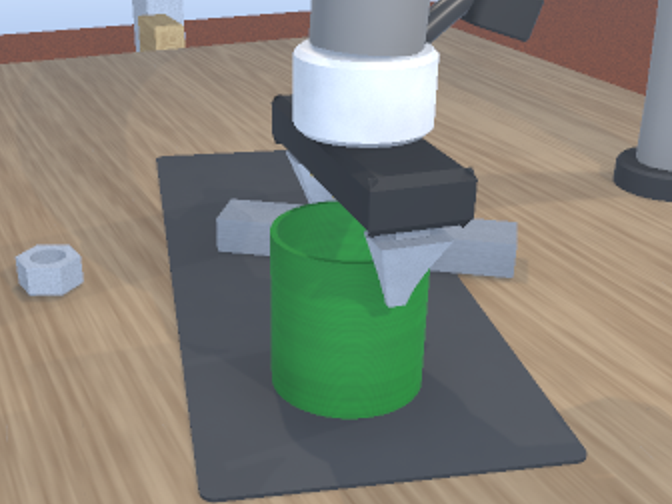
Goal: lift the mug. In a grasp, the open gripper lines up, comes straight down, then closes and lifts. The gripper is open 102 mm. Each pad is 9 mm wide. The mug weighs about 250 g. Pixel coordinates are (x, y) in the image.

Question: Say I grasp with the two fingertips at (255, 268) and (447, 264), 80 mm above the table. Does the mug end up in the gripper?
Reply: Yes
